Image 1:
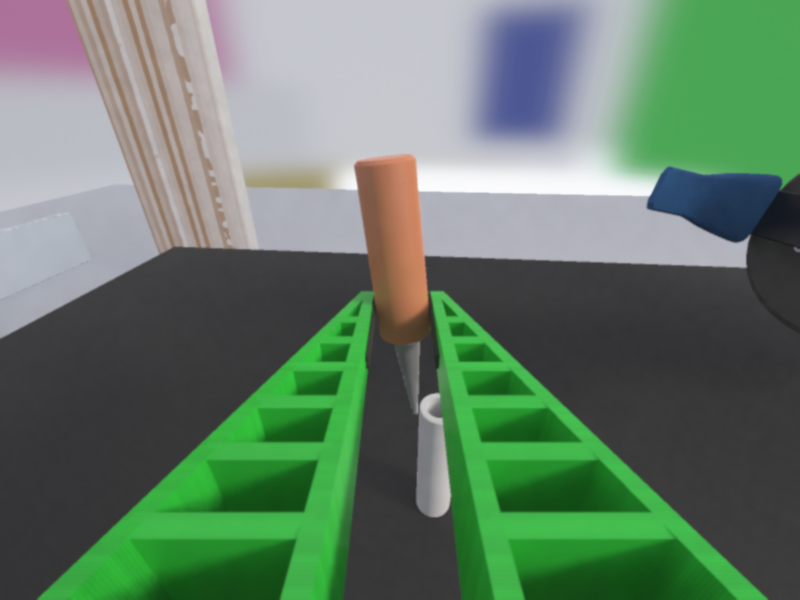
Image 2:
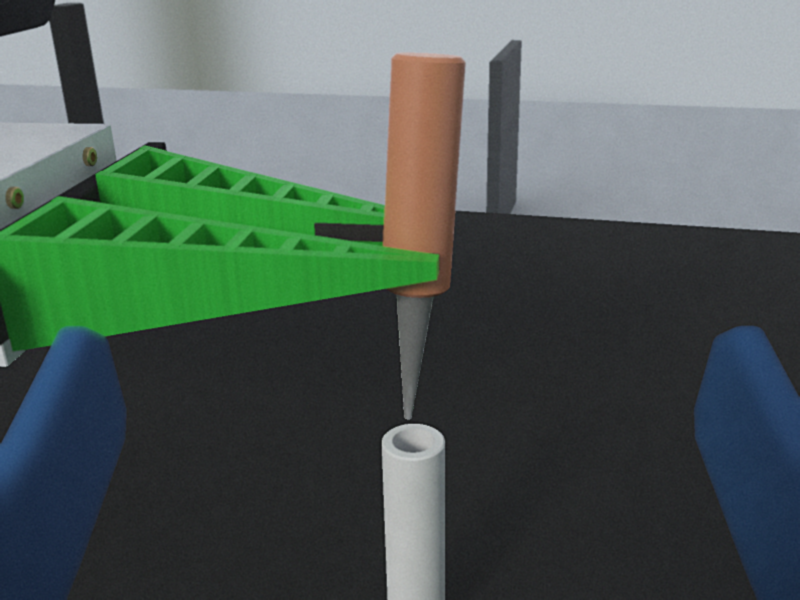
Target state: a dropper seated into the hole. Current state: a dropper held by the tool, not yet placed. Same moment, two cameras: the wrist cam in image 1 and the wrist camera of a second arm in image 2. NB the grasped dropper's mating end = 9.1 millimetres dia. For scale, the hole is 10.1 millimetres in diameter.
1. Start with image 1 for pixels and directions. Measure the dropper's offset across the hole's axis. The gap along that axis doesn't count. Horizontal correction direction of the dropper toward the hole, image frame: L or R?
R

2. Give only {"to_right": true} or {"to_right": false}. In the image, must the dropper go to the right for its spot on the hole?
{"to_right": true}

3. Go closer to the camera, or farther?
Farther.

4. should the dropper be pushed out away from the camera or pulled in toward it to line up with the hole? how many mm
pushed out away from the camera, 3.6 mm

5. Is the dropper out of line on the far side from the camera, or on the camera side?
On the camera side, 3.6 mm.

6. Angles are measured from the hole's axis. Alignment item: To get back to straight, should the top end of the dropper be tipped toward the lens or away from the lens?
The top end should be tipped 2.5° toward the lens.

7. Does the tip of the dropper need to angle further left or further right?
Further left

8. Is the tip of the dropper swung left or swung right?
It's swung right.

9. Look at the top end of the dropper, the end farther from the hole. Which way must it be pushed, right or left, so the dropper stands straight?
Right
